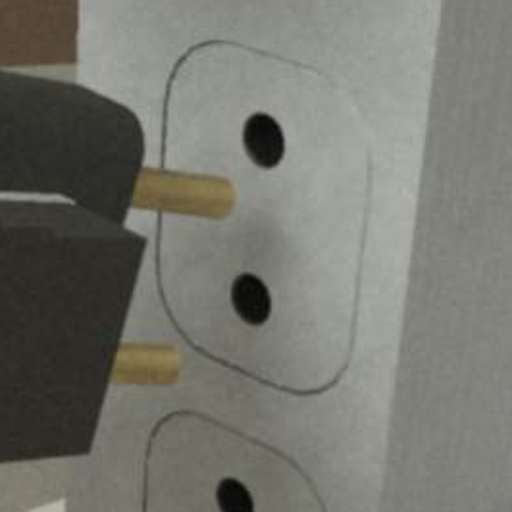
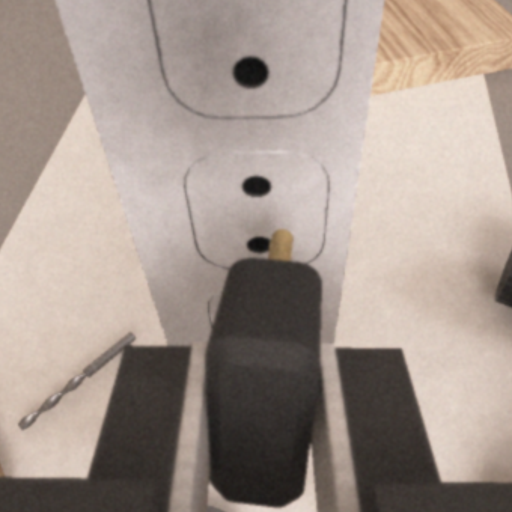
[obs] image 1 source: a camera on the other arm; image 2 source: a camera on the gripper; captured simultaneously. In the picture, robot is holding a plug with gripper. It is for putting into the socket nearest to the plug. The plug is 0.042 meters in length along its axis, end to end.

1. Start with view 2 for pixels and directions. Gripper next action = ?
Swing the plug's back end 6 degrees right and 17 degrees farther from the camera, pivoting on its leading end. Twist it 2 degrees counterclockwise, as seen from its back end. Move the plug 4.8 mm left and 1.7 mm closer to the camera. Then slide it straight in.
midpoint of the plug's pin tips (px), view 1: (196, 283)
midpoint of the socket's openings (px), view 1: (257, 221)
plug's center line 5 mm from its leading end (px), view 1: (163, 280)
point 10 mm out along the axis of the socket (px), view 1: (196, 243)
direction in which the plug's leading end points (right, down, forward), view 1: [0.72, -0.04, 0.70]
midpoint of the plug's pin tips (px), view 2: (280, 275)
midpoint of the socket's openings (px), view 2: (258, 217)
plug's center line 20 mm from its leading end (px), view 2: (271, 340)
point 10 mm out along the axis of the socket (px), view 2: (257, 252)
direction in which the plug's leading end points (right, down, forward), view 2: [0.12, -0.55, 0.83]
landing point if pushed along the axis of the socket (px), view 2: (279, 222)
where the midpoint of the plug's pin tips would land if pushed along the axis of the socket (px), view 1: (287, 249)
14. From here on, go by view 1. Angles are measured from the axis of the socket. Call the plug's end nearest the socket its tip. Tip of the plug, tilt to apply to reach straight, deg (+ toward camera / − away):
5°
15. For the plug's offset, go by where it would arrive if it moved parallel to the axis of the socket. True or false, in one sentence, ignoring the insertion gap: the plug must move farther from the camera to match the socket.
True, it must move farther from the camera.
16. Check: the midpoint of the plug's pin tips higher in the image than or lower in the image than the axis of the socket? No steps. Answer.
lower
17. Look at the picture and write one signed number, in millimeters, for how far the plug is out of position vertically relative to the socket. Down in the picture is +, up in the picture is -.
+4.0 mm
